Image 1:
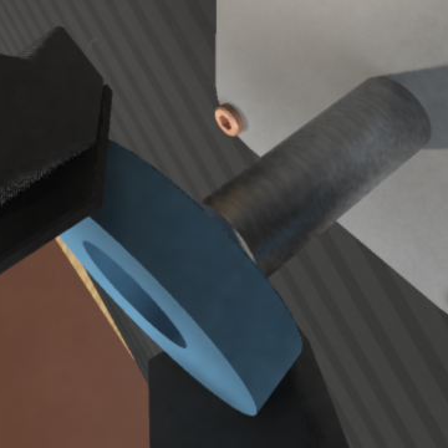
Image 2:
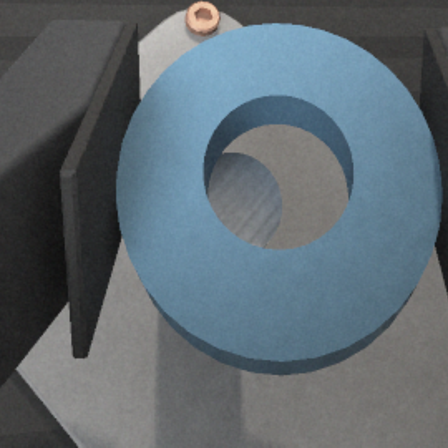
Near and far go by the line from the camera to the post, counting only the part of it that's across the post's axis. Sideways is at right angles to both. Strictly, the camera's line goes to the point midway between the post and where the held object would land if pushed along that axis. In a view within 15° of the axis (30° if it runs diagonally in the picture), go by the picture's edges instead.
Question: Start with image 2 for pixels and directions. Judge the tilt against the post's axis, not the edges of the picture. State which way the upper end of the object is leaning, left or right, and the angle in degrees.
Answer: Left, 10.6 degrees
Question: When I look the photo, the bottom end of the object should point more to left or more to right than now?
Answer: left
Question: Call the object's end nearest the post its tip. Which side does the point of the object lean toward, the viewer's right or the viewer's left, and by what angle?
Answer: The viewer's right, 10.6°
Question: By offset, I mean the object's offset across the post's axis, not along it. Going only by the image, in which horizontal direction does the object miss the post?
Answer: Rightward
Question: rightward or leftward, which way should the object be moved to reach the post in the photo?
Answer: leftward
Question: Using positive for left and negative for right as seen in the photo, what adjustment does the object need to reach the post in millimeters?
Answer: +4 mm
